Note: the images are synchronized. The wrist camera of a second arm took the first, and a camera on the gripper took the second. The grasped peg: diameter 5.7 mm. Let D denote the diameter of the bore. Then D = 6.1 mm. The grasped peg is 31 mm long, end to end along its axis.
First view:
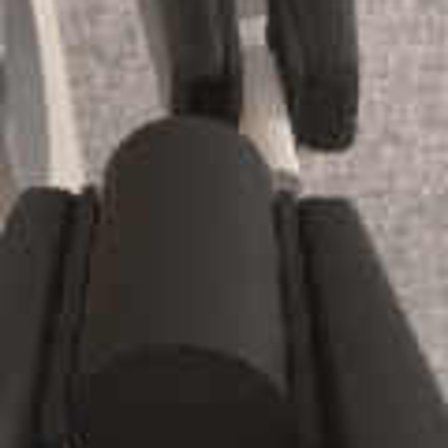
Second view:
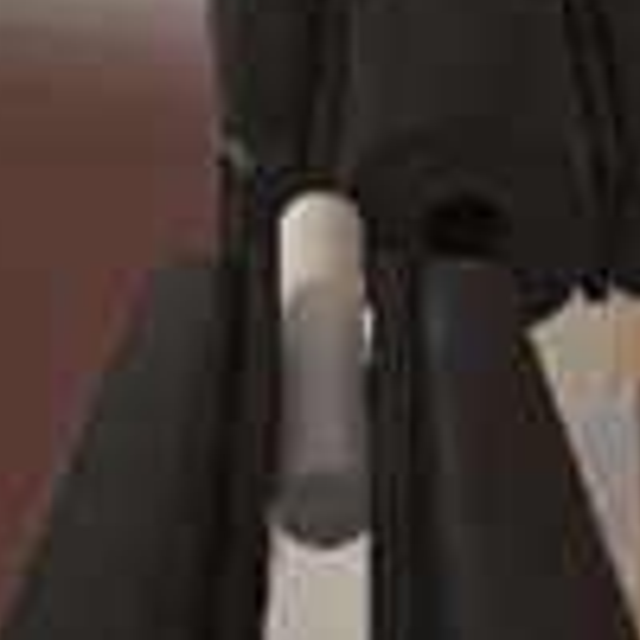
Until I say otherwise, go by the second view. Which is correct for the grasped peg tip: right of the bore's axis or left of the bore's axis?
left
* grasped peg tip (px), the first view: (277, 189)
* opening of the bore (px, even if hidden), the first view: (187, 188)
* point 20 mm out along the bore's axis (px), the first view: (189, 101)
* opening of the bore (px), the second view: (464, 232)
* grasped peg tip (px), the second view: (321, 228)
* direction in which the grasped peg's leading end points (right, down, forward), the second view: [0.02, -0.44, 0.90]
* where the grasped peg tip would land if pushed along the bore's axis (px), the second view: (321, 226)
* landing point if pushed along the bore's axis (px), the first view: (278, 191)
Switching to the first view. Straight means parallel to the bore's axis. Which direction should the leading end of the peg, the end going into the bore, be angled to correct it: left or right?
left
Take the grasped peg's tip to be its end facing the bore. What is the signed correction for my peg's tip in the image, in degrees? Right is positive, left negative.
-3°
